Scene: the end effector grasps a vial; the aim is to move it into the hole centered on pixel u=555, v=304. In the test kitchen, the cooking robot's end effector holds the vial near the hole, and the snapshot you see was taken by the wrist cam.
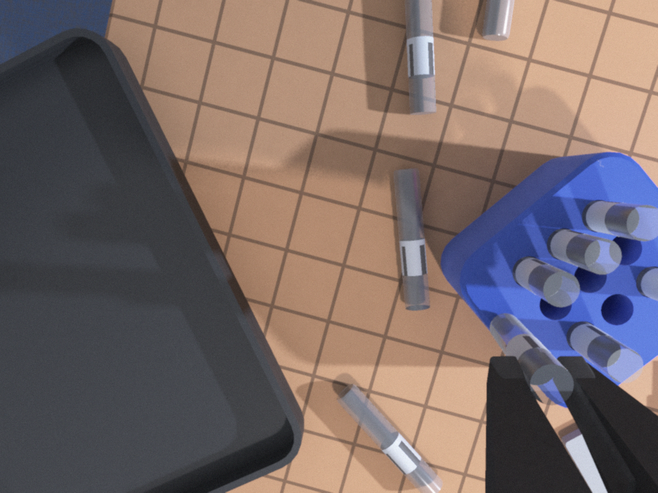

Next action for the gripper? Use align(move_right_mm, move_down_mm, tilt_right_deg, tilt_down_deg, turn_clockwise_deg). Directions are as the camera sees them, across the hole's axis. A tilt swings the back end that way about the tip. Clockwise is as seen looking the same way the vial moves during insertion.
align(14.3, -6.2, 3, 0, 0)
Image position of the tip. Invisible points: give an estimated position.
(504, 327)
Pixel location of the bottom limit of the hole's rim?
(554, 320)
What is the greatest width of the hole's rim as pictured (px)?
33 px
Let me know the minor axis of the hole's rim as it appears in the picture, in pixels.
31 px
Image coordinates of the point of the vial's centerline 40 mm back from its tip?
(542, 373)
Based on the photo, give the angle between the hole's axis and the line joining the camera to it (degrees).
22°
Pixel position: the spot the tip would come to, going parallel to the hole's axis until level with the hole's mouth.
(503, 325)
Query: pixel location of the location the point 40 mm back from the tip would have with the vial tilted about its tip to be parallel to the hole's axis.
(553, 375)
